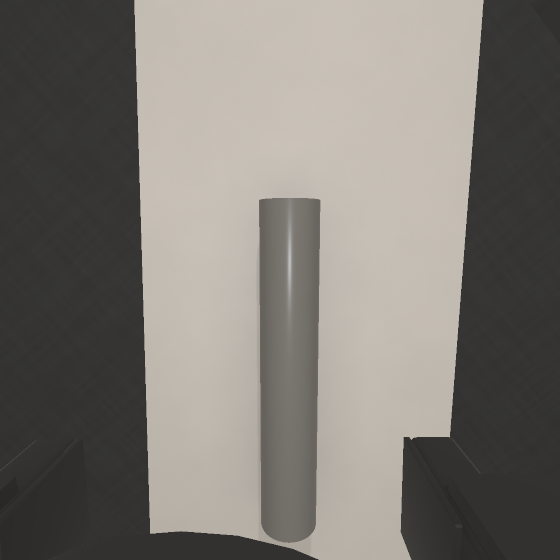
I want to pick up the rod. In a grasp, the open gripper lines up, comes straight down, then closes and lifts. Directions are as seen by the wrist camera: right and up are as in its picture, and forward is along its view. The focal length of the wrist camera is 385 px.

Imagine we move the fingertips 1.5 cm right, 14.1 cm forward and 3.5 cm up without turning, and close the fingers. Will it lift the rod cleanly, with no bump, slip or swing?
No

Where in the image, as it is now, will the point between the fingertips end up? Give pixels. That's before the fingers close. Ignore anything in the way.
[290, 300]

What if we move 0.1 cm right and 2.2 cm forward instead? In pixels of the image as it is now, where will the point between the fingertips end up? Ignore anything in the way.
[255, 444]

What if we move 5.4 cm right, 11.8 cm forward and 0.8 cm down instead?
[363, 383]

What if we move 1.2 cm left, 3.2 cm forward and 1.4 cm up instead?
[215, 385]

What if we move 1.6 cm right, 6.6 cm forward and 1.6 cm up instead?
[298, 358]

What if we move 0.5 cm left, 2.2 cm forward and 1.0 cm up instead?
[235, 409]

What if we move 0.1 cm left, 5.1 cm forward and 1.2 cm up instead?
[253, 377]

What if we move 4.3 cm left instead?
[58, 485]

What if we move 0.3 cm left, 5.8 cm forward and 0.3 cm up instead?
[251, 397]
